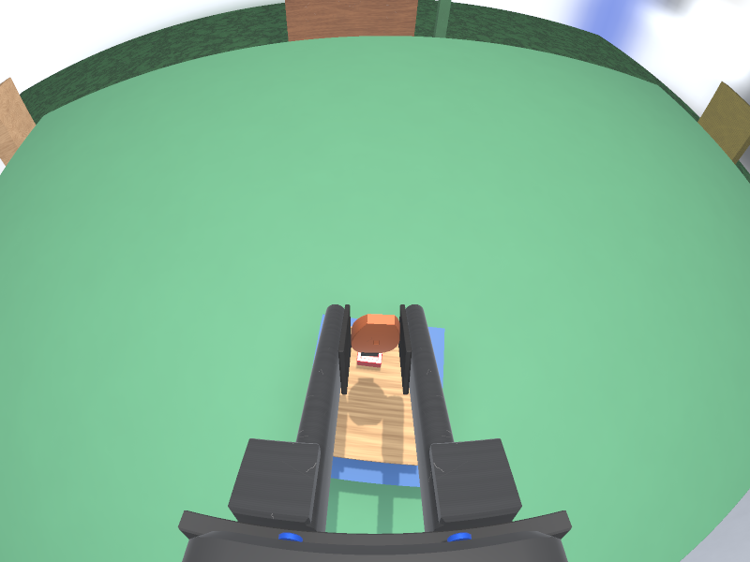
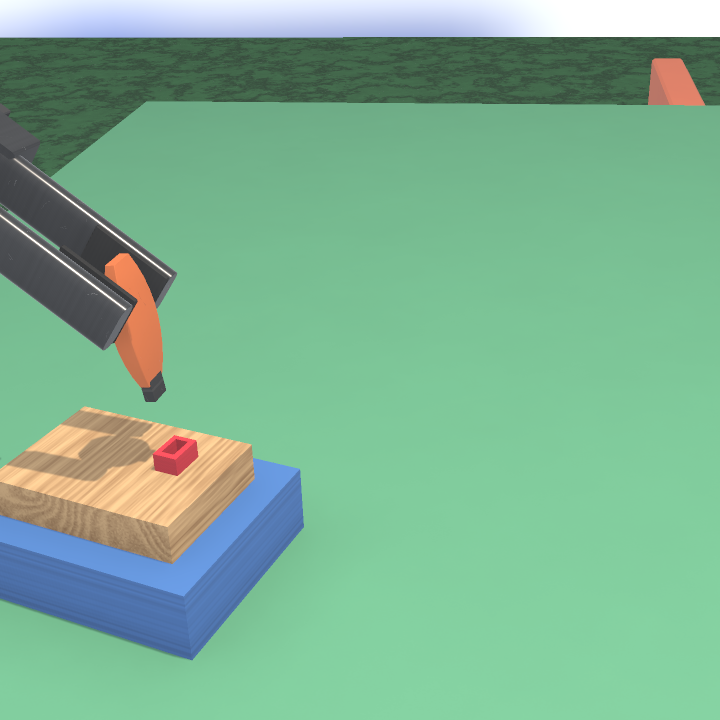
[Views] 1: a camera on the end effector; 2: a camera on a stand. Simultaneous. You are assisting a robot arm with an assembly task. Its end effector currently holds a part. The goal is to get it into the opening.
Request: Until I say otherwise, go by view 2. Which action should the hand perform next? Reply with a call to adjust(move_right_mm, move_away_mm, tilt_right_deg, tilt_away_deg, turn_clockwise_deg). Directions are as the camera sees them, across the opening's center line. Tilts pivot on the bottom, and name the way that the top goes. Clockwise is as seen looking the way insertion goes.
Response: adjust(4.7, -4.1, 7, -1, 6)
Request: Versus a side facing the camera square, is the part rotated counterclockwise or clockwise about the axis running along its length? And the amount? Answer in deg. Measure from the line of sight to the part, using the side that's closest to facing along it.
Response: clockwise, 36°
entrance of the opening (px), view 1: (369, 354)
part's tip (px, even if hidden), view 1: (369, 352)
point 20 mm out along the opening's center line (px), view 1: (370, 342)
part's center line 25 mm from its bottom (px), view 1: (373, 340)
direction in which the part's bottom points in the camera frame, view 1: [-0.10, 0.41, 0.90]
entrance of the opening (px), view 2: (174, 446)
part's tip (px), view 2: (155, 396)
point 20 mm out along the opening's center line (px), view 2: (169, 402)
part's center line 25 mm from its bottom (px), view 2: (139, 340)
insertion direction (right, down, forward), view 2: [0.03, 0.89, 0.46]
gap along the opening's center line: 21.4 mm
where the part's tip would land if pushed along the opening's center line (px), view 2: (162, 442)
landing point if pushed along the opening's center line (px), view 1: (368, 363)
